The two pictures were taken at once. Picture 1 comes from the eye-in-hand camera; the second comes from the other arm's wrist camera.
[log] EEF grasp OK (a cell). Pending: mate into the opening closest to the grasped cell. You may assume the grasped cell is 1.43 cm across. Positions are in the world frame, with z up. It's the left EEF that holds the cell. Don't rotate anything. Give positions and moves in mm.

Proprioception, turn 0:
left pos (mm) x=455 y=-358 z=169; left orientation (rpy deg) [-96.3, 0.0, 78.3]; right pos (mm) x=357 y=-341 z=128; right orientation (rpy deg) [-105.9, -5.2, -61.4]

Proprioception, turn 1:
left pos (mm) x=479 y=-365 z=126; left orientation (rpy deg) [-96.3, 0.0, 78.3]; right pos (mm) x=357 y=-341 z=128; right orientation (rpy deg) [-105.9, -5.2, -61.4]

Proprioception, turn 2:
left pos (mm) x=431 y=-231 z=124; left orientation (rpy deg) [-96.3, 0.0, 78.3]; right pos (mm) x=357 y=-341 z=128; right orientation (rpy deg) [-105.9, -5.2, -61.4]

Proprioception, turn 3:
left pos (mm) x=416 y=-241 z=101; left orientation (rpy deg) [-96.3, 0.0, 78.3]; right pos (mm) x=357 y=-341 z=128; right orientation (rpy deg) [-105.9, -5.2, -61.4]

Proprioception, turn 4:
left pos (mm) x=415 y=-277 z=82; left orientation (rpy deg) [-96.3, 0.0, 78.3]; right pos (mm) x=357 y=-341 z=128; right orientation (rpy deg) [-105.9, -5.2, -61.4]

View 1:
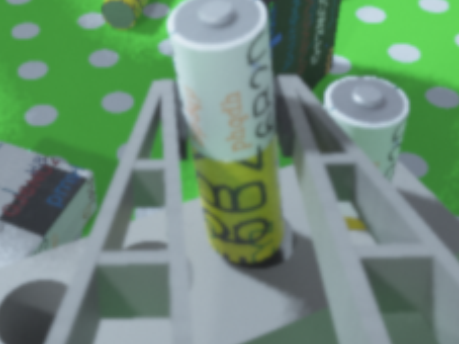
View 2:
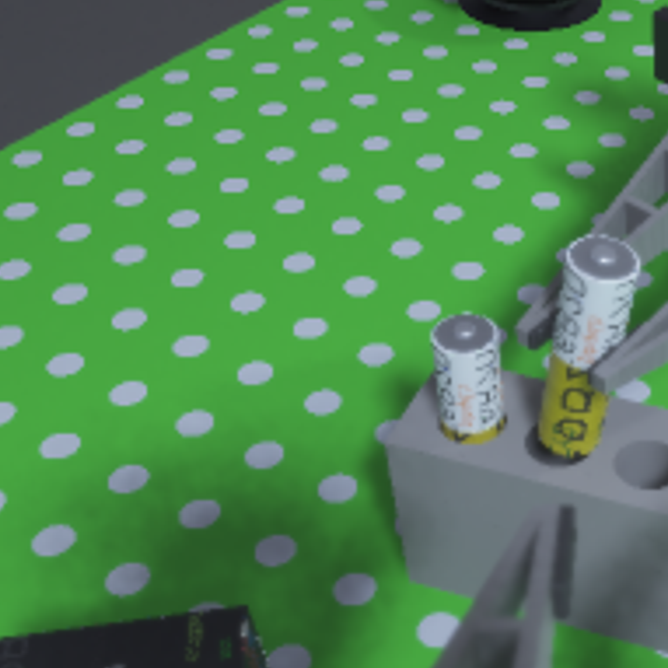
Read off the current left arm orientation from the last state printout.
[-96.3, 0.0, 78.3]
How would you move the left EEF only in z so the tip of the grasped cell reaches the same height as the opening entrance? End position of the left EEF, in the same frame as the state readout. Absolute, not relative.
x=415 y=-277 z=79
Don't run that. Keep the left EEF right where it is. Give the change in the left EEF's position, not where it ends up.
x=0 y=0 z=0
